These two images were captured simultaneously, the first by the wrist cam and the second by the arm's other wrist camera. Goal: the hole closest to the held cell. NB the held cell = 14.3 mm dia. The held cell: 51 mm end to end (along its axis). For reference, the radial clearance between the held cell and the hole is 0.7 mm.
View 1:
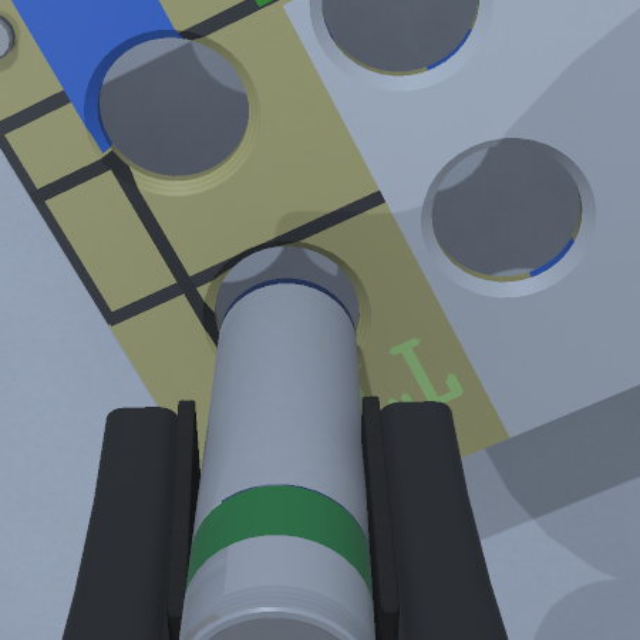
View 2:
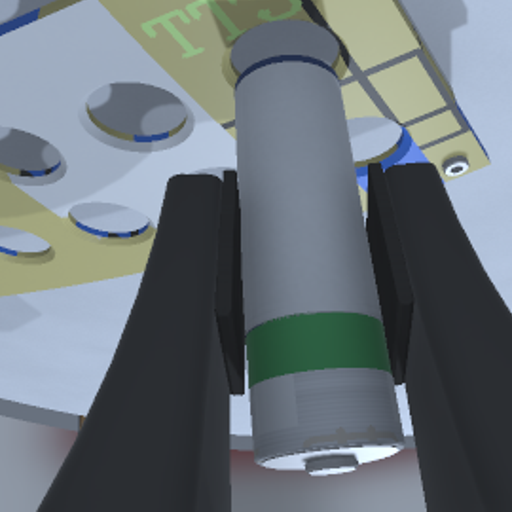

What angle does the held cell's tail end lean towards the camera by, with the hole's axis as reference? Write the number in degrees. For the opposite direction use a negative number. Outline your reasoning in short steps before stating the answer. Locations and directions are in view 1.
Tip at [287, 338]
30 mm back along its center line: [281, 516]
If it were straight, that would be at [280, 515]
The difference has a component of 0.7 px further from the camera
At about 10.17 px/mm, that's 0.7 / 10.17 = 0.1 mm
Its tail end leans asin(0.1 / 30) = 0° that way
Answer: 0
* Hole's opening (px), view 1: [286, 317]
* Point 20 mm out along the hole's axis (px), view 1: [282, 420]
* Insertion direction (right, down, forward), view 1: [0.04, -0.32, 0.95]
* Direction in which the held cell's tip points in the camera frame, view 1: [0.03, -0.32, 0.95]
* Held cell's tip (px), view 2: [287, 87]
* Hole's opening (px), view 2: [285, 64]
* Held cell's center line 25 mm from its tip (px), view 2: [304, 249]
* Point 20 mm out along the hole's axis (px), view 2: [299, 183]
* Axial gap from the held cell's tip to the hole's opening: 4.3 mm
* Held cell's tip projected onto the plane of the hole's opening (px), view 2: [284, 64]
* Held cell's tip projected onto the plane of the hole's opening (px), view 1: [288, 318]
